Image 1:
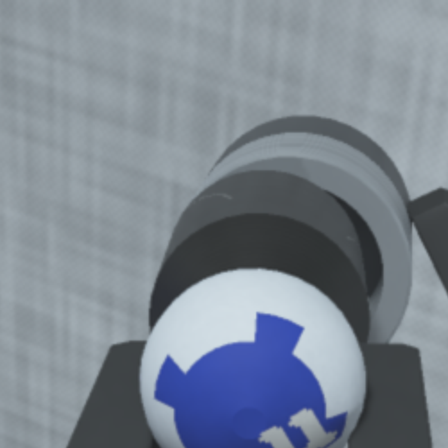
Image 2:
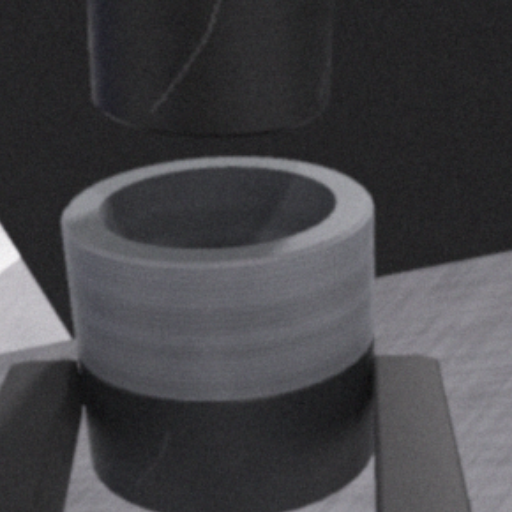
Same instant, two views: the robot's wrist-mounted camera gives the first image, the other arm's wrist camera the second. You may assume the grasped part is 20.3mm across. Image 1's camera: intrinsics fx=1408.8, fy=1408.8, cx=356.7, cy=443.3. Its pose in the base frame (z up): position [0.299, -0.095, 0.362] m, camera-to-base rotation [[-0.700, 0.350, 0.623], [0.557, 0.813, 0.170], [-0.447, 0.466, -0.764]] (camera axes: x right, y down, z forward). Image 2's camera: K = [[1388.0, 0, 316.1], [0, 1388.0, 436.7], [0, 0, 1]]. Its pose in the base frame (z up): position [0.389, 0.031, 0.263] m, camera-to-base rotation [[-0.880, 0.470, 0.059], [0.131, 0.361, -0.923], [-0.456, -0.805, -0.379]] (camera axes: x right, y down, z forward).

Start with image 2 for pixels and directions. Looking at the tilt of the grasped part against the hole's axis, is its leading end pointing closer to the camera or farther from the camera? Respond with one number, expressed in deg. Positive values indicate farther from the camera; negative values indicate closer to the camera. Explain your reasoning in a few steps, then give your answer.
If it were straight, the grasped part would be seen about 74° from end-on
It's seen about 72° from end-on
Its back end leans 74 - 72 = 2° closer to the camera, so its leading end points farther from the camera
Answer: 2

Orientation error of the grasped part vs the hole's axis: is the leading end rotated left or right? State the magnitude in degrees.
3° left

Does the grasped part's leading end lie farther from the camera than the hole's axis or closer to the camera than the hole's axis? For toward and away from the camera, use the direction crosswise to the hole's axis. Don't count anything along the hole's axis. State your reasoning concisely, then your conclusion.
Image 2: leading end at (211, 100), hole at (217, 204)
Image 1: leading end at (265, 265), hole at (290, 275)
Let g be the gap along the axis, d the offset away from image 2's camera, and s the offset to the right in image 2
s ≈ 0.1 mm
In image 2 it looks 8.8 mm out along the axis: 0.94 g + 0.34 d = 8.8
In image 1 it looks -2.8 mm across the axis (right is positive): -0.75 d + 0.66 s = -2.8
Solving: g = 8.0 mm, d = 3.8 mm
Answer: Farther
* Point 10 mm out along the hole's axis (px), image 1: (282, 301)
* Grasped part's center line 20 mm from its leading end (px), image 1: (259, 324)
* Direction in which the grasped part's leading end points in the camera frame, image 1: [-0.03, -0.38, 0.92]
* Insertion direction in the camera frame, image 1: [0.04, -0.39, 0.92]
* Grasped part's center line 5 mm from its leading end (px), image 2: (211, 42)
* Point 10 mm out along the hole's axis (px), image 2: (209, 89)
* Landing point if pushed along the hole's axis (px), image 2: (217, 190)
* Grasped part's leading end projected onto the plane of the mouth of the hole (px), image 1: (272, 245)
